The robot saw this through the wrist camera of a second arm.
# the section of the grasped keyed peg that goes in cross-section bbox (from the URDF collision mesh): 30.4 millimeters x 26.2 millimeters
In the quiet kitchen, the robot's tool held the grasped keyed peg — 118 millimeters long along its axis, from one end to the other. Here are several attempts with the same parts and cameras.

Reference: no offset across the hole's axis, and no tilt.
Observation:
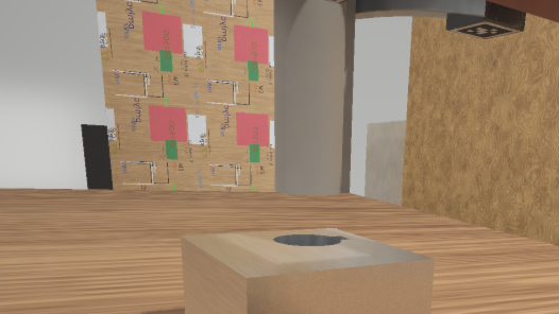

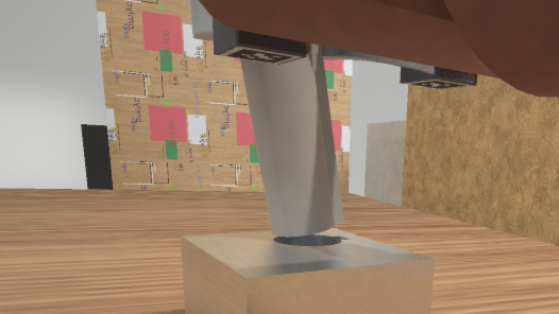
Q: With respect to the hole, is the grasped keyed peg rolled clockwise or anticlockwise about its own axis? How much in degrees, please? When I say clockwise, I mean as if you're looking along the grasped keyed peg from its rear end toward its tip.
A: clockwise, 4°
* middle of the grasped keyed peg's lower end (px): (303, 228)
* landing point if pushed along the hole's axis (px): (303, 238)

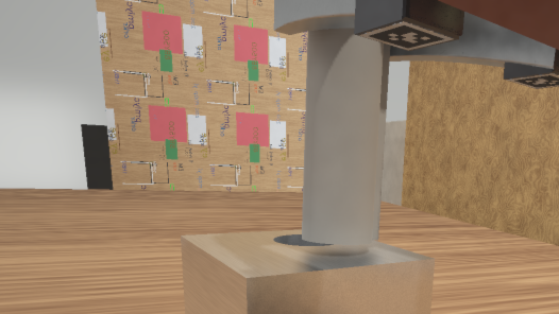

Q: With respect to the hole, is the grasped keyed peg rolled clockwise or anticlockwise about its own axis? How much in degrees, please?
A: anticlockwise, 5°
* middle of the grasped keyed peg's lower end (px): (337, 240)
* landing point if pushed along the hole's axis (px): (336, 249)

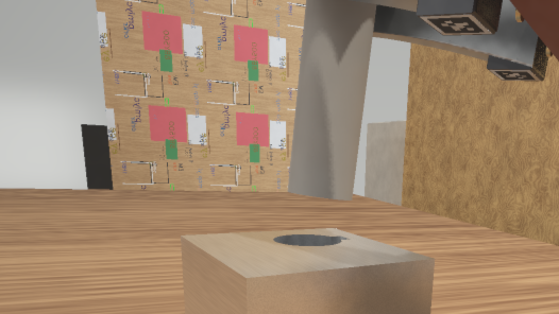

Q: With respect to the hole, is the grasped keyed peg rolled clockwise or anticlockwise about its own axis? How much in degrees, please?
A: anticlockwise, 35°
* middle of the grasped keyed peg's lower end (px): (320, 195)
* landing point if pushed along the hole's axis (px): (319, 239)

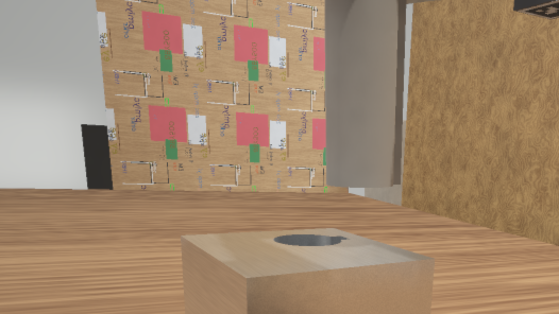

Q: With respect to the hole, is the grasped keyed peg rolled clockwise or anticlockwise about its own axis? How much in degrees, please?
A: 0°
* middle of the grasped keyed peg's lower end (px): (359, 184)
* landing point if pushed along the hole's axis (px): (357, 244)

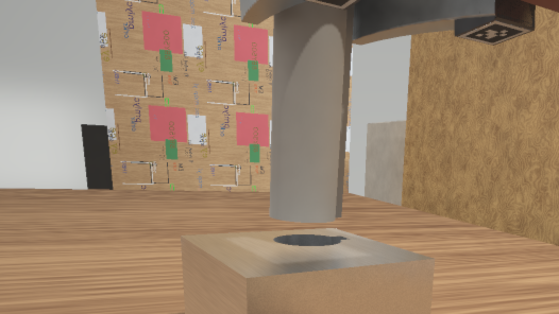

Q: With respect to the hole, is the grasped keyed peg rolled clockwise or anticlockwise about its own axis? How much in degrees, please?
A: anticlockwise, 8°
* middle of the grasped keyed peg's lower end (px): (302, 217)
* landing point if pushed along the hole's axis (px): (302, 240)

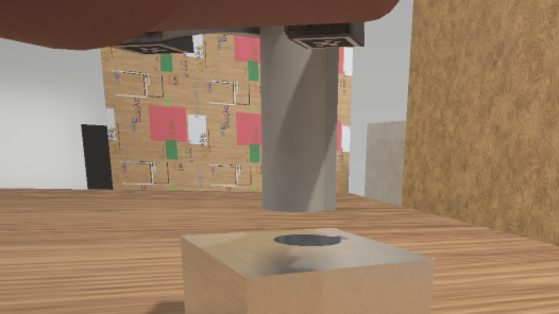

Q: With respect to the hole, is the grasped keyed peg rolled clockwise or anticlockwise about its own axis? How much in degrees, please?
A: clockwise, 27°
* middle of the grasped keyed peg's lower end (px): (293, 208)
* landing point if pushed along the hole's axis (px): (293, 235)

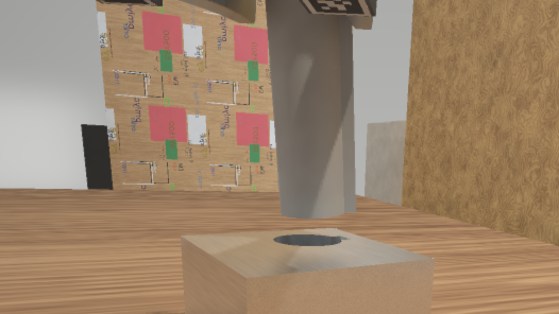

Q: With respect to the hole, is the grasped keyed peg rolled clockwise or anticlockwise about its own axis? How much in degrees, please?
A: clockwise, 29°
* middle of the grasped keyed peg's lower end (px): (313, 211)
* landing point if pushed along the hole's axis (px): (312, 239)
